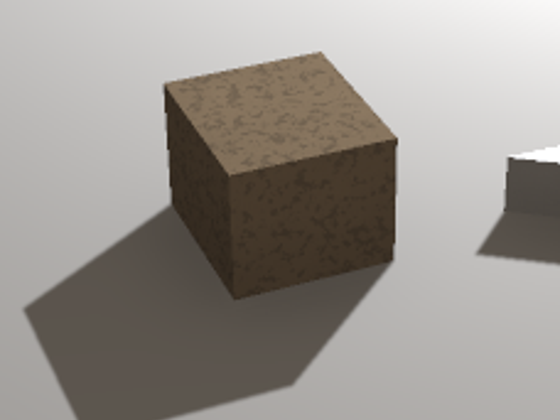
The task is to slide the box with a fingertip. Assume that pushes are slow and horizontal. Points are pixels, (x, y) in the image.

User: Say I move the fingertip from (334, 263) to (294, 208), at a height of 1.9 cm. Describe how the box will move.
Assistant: It slides along with almost no turn.
